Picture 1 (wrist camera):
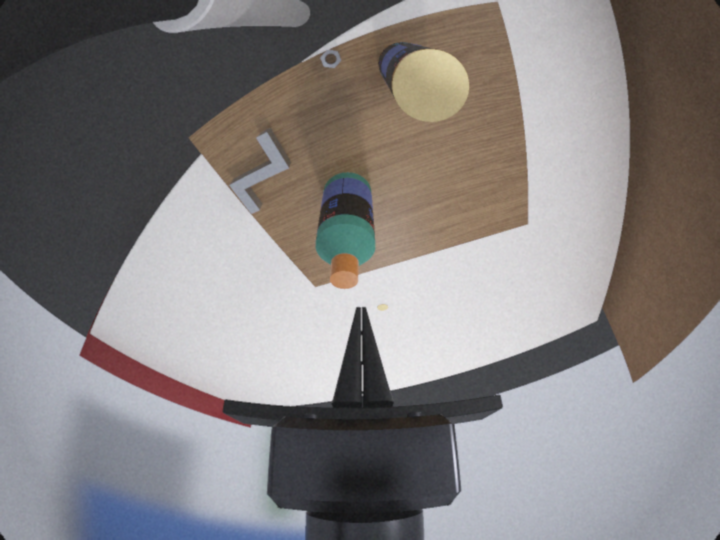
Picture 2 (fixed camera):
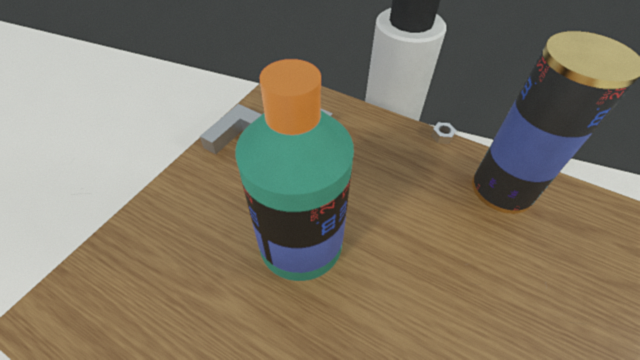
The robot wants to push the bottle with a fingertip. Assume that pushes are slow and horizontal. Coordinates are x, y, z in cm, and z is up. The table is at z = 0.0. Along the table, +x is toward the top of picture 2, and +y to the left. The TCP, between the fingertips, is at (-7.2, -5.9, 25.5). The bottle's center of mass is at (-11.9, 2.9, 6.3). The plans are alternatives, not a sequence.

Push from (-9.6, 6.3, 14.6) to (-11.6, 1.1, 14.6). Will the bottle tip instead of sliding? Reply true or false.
true

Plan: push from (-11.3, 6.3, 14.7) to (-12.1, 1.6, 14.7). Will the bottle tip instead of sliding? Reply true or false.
true
